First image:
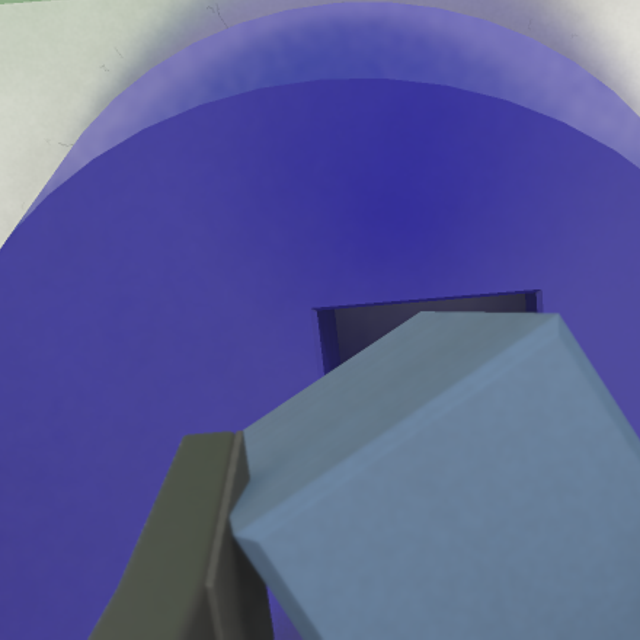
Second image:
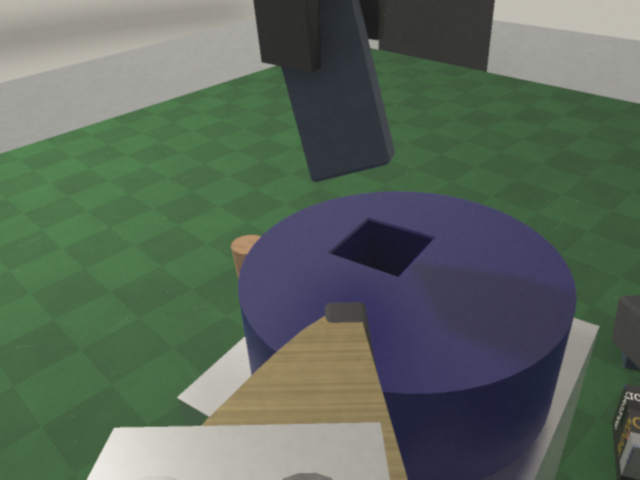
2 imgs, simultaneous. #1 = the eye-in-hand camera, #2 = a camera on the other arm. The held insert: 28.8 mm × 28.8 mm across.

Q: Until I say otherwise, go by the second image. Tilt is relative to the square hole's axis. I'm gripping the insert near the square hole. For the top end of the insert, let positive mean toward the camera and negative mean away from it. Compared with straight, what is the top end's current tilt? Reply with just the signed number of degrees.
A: -21

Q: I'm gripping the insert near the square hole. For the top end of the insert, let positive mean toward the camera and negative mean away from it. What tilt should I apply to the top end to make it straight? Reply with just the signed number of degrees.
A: 21

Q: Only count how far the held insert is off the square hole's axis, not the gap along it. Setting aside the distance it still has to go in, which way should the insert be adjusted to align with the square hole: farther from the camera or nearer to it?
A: Farther

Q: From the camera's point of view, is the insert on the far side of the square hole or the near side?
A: The near side

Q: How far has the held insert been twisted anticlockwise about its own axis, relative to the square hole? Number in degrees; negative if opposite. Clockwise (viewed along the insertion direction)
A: 26

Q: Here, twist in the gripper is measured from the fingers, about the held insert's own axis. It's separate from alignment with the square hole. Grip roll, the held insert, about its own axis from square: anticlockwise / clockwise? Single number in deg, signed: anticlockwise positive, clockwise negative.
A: 29

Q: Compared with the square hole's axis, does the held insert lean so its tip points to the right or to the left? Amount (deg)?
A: 14° right

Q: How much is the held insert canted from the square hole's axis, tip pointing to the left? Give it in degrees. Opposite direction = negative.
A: -14

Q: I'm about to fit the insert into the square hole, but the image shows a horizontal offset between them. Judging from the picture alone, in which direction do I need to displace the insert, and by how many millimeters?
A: Right, 10 mm.

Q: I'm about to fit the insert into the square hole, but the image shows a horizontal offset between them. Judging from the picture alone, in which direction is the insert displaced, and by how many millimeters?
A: Left, 10 mm.
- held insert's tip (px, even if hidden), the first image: (384, 479)
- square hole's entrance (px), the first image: (435, 402)
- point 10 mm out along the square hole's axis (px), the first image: (436, 435)
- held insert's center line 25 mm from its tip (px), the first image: (418, 507)
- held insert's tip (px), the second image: (356, 169)
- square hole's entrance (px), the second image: (382, 244)
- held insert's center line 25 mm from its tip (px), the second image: (339, 103)
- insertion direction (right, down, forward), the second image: [0.06, 0.83, 0.55]
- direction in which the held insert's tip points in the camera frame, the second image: [0.26, 0.95, 0.19]
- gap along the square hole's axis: 35 mm
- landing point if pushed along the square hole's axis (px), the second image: (357, 246)
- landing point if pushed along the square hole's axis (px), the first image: (387, 352)

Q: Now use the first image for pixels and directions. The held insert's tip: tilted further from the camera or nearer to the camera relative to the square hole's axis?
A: further

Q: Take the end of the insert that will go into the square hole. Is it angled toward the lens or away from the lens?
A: Away from the lens
